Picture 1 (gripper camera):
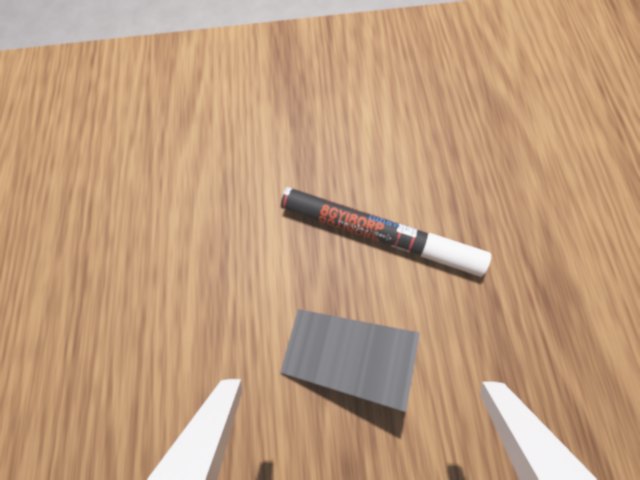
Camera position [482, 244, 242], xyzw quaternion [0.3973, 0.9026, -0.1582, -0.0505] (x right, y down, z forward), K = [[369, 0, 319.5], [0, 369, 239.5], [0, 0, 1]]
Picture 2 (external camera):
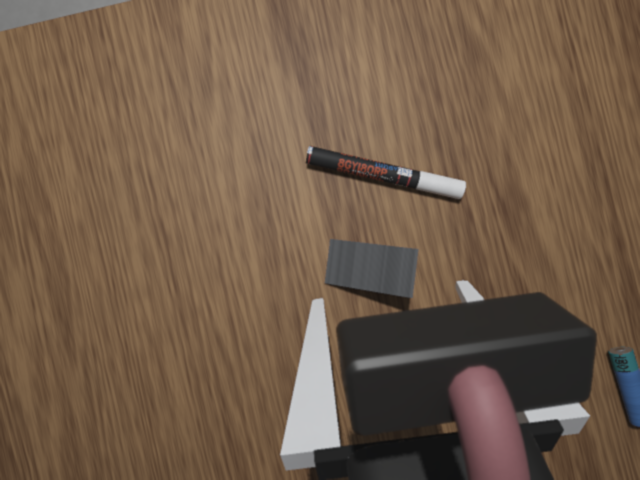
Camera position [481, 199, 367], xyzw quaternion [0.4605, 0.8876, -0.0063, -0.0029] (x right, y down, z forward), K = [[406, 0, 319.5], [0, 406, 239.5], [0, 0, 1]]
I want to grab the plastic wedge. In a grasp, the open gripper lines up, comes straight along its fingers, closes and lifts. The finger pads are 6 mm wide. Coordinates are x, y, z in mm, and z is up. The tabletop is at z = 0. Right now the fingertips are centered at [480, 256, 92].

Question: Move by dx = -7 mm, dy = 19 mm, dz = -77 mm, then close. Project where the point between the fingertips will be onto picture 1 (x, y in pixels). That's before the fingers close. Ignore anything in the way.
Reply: [384, 394]

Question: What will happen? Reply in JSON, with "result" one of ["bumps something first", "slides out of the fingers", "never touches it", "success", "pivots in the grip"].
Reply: {"result": "slides out of the fingers"}

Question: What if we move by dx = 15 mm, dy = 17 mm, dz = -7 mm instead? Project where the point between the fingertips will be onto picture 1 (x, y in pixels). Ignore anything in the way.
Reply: [368, 450]

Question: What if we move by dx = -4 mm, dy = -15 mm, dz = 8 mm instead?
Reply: [337, 350]

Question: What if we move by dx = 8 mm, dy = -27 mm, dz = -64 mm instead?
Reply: [305, 356]
